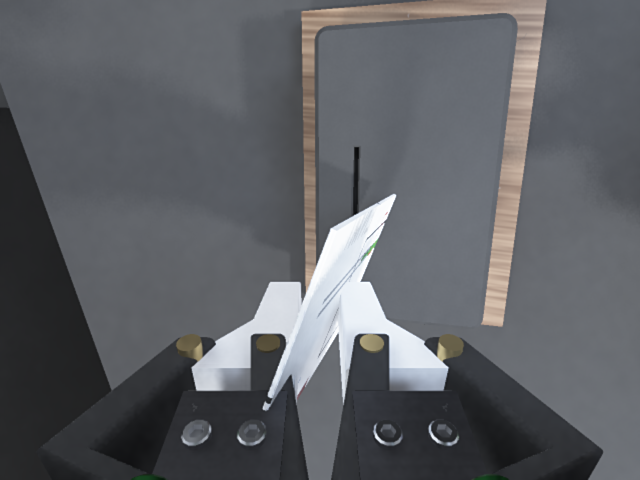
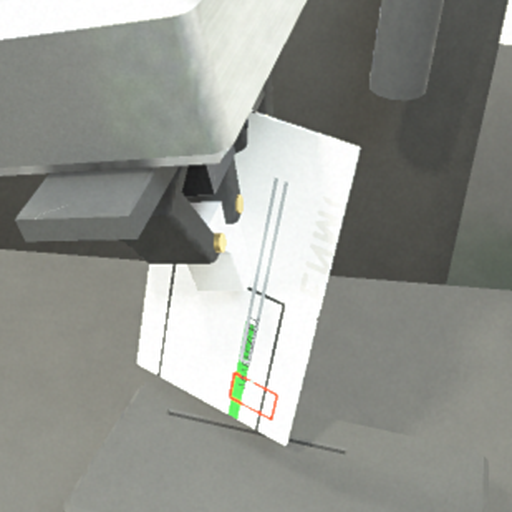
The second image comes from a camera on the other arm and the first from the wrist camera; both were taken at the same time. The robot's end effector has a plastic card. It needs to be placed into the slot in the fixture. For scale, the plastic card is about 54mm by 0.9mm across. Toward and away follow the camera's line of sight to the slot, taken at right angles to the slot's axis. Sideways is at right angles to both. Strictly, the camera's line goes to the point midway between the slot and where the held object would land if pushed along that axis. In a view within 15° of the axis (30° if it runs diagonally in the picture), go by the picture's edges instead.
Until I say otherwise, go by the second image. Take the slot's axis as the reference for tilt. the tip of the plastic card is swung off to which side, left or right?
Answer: left

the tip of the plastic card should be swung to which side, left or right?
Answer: right

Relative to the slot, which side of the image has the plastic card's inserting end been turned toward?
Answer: Left

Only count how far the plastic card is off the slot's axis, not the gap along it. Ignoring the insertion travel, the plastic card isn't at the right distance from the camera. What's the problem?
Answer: It's too close to the camera.

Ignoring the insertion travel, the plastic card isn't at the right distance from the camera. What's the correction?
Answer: Move it farther from the camera.

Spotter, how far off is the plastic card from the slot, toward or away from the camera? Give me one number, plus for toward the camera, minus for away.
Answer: +3.4 mm

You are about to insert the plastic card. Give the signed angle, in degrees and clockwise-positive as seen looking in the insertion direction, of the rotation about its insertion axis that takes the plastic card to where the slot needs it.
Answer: -19.5°

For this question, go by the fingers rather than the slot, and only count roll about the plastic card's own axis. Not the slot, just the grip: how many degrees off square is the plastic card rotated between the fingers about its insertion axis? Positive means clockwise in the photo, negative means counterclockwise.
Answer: 20.7°

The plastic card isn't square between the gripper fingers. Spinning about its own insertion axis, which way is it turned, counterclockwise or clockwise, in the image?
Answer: clockwise

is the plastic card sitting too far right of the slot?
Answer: no
